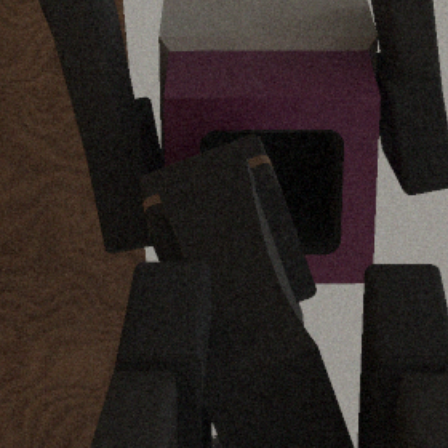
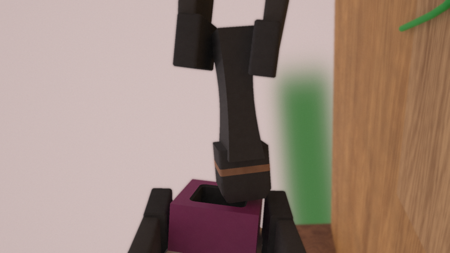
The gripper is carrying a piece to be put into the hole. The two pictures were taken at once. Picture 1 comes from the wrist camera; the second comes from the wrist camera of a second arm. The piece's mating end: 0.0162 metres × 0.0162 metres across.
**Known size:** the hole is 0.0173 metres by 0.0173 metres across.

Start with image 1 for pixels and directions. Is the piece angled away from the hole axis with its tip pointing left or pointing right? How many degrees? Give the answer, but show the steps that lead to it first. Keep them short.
Tip at (213, 195)
30 mm back along its center line: (252, 322)
If it were straight, that would be at (211, 330)
The difference has a component of 41.9 px right
At about 9.17 px/mm, that's 41.9 / 9.17 = 4.6 mm
Its rear end leans asin(4.6 / 30) = 9° that way, so its tip points left
So: Left, 9°
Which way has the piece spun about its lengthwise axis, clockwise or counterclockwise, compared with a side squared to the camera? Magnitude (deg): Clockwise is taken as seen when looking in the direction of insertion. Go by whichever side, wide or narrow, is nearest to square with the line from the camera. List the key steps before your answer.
Across its tip, its midline runs from (167, 212) to (259, 177)
Square to the camera, that would run from (167, 210) to (260, 180)
So it's rolled about 3° counterclockwise
So: Counterclockwise, 3°
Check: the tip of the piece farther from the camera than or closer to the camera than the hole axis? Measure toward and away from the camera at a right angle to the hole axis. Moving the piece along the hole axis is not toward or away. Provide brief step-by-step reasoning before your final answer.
Image 1: tip at (213, 195), hole at (271, 194)
Image 2: tip at (243, 194), hole at (221, 194)
Let g be the gap along the axis, d the offset away from image 1's camera, and s the offset to the right in image 1
s ≈ -7.6 mm
In image 1 it looks -0.4 mm out along the axis: 0.49 g + 0.87 d + 0.04 s = -0.4
In image 2 it looks 0.6 mm out along the axis: 0.94 g + 0.33 d + 0.04 s = 0.6
Solving: g = 1.2 mm, d = -0.8 mm
So: Closer
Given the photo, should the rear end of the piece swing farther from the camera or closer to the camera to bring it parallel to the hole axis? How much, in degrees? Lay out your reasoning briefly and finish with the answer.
Tip at (213, 195)
30 mm back along its center line: (252, 322)
If it were straight, that would be at (211, 330)
The difference has a component of 4.9 px closer to the camera
At about 7.79 px/mm, that's 4.9 / 7.79 = 0.6 mm
Its rear end leans asin(0.6 / 30) = 1° that way, so its tip points farther from the camera
So: Farther, 1°
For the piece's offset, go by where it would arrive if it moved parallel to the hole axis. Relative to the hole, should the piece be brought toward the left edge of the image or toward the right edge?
It should be brought toward the right edge.
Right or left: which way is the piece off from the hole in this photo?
It's off to the left.
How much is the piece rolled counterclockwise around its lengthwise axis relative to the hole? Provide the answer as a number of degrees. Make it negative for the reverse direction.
18
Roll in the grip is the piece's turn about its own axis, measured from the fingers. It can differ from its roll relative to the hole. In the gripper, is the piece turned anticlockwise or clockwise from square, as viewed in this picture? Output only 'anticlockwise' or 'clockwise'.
anticlockwise
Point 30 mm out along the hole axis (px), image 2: (227, 108)
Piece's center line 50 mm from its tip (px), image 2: (231, 45)
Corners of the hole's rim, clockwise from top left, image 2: (202, 184), (248, 190), (243, 206), (190, 200)
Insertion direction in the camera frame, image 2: [-0.07, 0.99, 0.14]
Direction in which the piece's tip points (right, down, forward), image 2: [0.09, 0.99, 0.14]
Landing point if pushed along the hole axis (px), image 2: (242, 198)
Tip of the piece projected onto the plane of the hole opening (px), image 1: (214, 190)
